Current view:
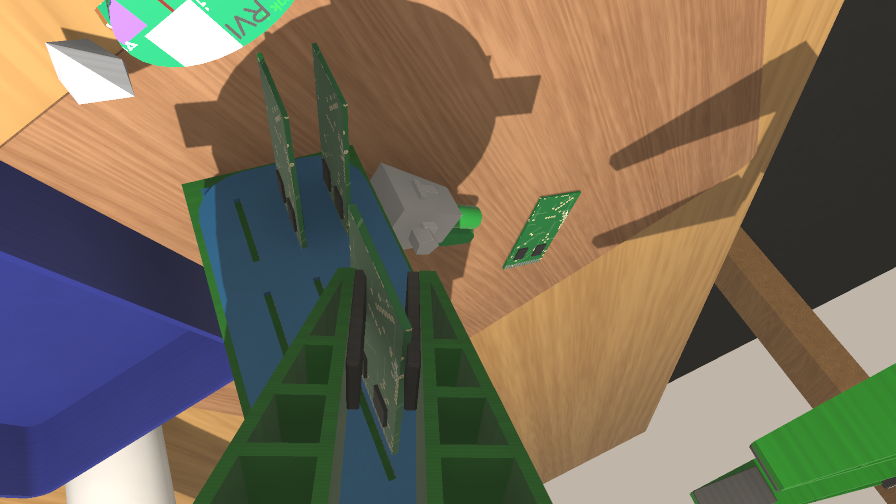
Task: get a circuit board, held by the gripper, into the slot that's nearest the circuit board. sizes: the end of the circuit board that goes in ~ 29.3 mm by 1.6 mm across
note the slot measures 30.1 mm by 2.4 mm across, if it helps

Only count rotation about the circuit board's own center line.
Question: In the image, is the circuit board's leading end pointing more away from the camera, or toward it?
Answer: Away
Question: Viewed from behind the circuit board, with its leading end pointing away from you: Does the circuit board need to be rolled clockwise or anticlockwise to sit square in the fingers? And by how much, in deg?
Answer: 23 degrees clockwise
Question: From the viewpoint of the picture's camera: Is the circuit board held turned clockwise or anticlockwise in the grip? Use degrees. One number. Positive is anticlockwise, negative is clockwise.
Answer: 23
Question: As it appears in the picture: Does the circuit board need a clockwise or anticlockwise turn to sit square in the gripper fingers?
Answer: Clockwise
